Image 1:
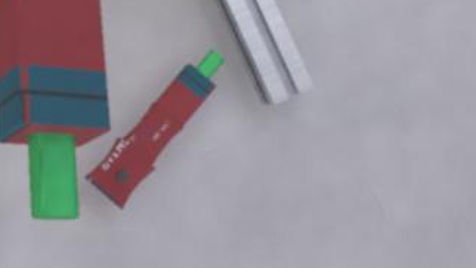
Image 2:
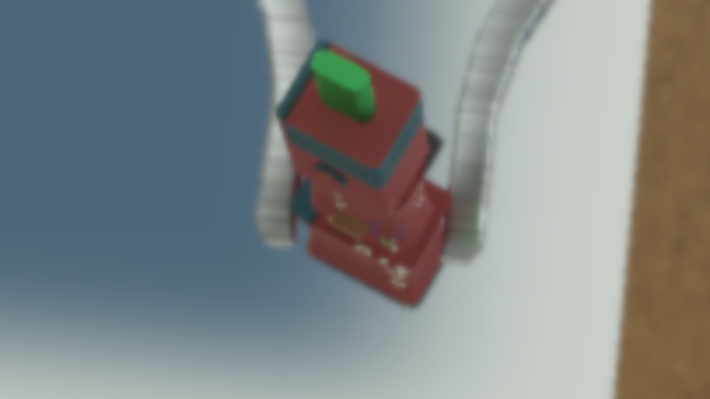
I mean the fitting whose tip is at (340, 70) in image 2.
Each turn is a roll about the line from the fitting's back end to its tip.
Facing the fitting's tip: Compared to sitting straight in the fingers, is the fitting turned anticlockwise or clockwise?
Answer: clockwise
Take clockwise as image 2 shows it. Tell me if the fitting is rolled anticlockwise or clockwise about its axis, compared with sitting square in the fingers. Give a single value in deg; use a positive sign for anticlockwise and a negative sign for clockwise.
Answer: -23
